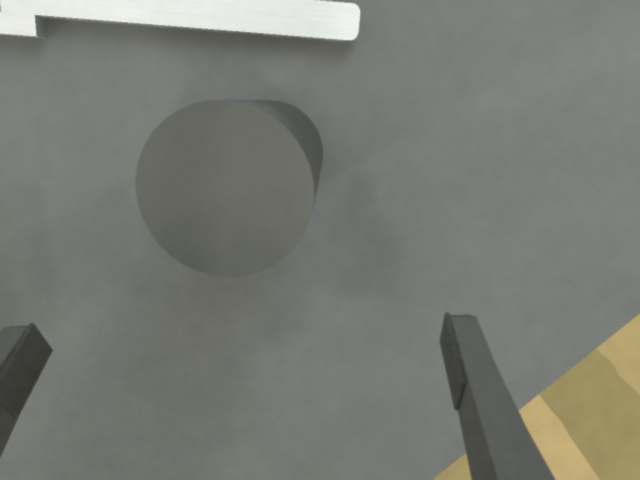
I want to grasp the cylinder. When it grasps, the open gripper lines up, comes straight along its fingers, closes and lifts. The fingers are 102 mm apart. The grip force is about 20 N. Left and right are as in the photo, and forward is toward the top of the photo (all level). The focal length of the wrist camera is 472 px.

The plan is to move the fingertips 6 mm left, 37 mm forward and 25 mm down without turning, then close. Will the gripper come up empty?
No.

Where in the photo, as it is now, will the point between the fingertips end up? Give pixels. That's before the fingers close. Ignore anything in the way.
(229, 170)

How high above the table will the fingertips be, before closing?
88 mm
